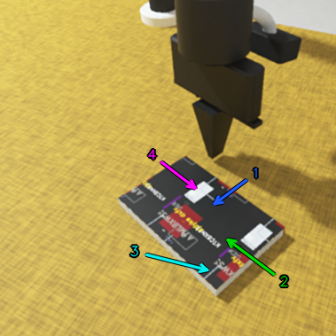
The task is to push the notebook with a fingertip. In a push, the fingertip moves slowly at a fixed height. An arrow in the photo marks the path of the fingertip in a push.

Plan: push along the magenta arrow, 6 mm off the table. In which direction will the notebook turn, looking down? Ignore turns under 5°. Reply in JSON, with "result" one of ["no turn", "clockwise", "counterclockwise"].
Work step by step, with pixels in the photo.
The push goes from (161, 162) to (194, 187).
In the photo, it goes mostly right.
The center of mass is at (198, 215).
The push's line passes above the center of mass.
Pushing right, above the center of mass, turns it clockwise.
Answer: {"result": "clockwise"}
